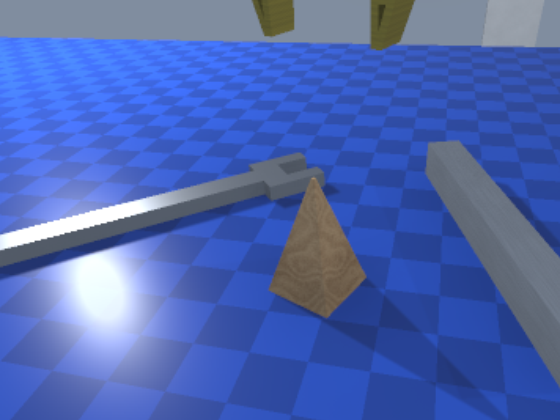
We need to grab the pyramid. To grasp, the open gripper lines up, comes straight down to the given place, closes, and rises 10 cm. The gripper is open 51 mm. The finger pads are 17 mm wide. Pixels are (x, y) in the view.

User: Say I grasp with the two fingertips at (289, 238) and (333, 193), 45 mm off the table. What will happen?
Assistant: It's held firmly, and lifts cleanly.
